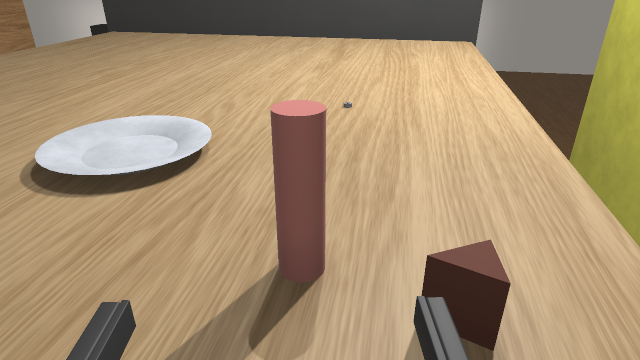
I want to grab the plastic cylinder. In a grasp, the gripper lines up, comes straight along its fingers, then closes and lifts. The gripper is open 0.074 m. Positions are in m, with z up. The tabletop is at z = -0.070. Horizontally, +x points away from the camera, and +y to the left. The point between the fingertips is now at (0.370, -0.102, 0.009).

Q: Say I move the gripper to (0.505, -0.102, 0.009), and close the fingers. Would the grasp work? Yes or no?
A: Yes
